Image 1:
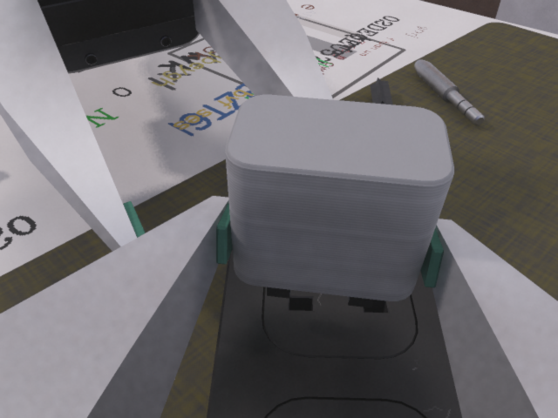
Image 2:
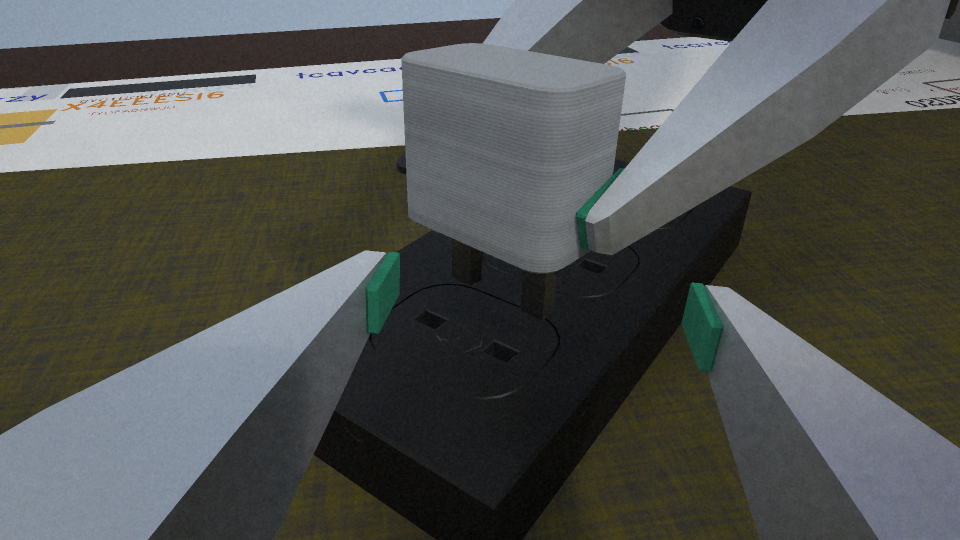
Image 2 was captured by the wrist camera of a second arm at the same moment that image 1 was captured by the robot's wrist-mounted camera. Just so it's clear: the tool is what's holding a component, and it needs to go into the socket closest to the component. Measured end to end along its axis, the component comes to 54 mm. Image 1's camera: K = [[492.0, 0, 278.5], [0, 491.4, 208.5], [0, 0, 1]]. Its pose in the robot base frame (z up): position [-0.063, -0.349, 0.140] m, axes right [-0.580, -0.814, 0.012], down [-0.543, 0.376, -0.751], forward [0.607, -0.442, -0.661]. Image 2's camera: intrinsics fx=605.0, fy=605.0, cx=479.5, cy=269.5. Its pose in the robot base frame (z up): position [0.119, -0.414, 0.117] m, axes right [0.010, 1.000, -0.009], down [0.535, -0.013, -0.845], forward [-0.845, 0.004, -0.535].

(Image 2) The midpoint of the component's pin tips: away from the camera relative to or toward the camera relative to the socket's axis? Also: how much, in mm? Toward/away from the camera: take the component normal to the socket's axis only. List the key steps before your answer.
Image 2: bottom at [500, 296], socket at [464, 334]
Image 1: bottom at [319, 296], socket at [338, 304]
Let g be the gap along the axis, d the offset away from image 2's camera, and s the offset to the right in image 2
s ≈ 8.9 mm
In image 2 it looks 8.8 mm out along the axis: 0.78 g + 0.62 d - 0.02 s = 8.8
In image 1 it looks 1.1 mm out along the axis: 0.62 g - 0.54 d - 0.57 s = 1.1
Solving: g = 10.8 mm, d = 0.9 mm
=> away, 0.9 mm

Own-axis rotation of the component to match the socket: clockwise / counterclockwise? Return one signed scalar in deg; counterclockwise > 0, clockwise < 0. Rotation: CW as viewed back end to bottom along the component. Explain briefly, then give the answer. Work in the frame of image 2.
Across its bottom, its midline runs from [457, 275] to [547, 319]
Matched to the socket, that would run from [453, 278] to [550, 316]
So it's rolled about 6° clockwise
=> 6

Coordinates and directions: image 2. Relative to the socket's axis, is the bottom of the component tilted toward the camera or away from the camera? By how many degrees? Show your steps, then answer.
Bottom at [500, 296]
50 mm back along its center line: [508, 84]
If it were straight, that would be at [502, 87]
The difference has a component of 3.3 px away from the camera
At about 1.42 px/mm, that's 3.3 / 1.42 = 2.3 mm
Its back end leans asin(2.3 / 50) = 3° that way, so its bottom points toward the camera
=> toward, 3 degrees

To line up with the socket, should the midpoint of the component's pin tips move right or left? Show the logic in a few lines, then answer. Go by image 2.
Bottom at [500, 296], socket at [464, 334]
Gap along the axis ≈ 10.7 mm
Pushed straight in, it lands at [499, 331]
Its miss has a component of 35.5 px right
Scale that way ≈ 4.01 px/mm
Offset = 35.5 / 4.01 = 8.9 mm
=> left

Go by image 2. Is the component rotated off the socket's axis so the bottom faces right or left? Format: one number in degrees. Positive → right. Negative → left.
-2

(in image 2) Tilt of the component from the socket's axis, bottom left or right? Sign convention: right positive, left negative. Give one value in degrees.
-2
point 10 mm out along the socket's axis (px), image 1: [341, 282]
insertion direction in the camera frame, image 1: [-0.01, 0.75, 0.66]
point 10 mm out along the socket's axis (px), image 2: [463, 301]
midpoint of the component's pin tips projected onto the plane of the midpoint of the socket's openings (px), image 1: [316, 320]

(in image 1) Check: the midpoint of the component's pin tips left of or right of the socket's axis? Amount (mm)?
left, 5.6 mm

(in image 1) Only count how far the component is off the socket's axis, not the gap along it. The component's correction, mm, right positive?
5.6 mm

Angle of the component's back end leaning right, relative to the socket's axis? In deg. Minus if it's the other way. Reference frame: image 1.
1
